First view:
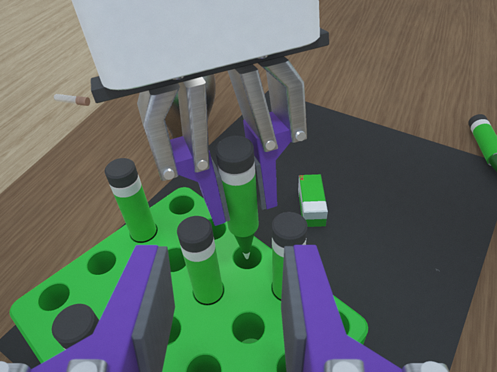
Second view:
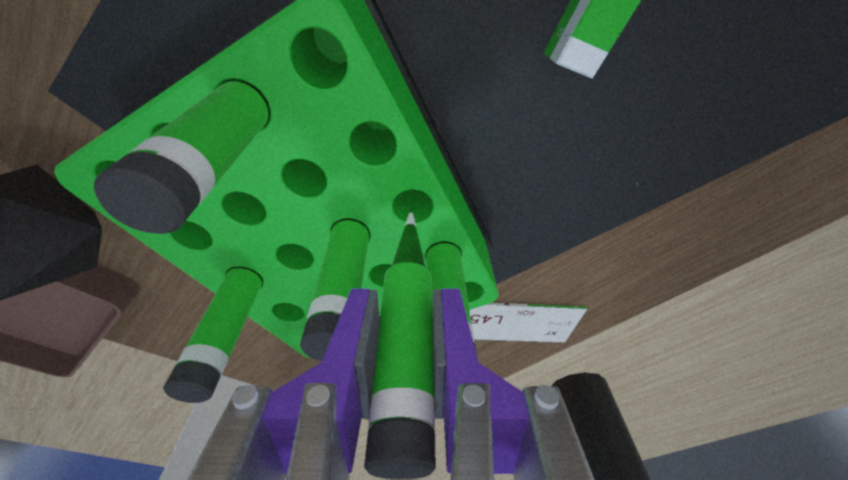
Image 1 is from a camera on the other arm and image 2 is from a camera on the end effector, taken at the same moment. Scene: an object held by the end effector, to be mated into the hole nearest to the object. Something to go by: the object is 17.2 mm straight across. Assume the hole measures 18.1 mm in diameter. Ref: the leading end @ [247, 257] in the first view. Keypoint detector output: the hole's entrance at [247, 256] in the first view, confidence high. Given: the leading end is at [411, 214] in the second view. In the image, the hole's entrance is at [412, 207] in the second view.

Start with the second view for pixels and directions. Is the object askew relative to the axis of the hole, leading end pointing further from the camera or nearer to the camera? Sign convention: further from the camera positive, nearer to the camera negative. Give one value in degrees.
-3
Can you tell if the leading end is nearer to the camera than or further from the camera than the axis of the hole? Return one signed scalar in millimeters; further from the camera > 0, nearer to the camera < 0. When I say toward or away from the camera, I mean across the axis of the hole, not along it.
2
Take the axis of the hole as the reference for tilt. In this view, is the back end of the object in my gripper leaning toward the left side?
Yes
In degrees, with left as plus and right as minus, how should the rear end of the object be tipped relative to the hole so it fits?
-2°
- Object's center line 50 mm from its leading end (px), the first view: [241, 209]
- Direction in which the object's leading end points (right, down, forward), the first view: [0.06, 0.65, 0.76]
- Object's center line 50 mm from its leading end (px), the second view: [406, 310]
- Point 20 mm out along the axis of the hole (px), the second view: [413, 237]
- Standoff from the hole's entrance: 2 mm
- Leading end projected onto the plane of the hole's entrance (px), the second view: [411, 211]
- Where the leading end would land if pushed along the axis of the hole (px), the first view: [247, 259]
